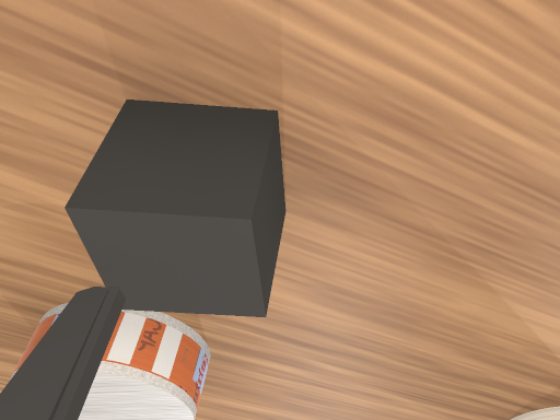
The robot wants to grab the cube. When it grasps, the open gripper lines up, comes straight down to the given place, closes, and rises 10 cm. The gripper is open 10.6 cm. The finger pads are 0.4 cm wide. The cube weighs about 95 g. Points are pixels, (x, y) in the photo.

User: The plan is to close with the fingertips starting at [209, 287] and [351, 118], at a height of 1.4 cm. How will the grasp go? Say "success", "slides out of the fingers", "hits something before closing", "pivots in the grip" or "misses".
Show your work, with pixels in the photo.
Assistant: Way in: clear.
The fingers overlap it by 3.4 cm from their tips.
They meet a corner or a slope.
That's too steep for friction to hold.
Answer: slides out of the fingers
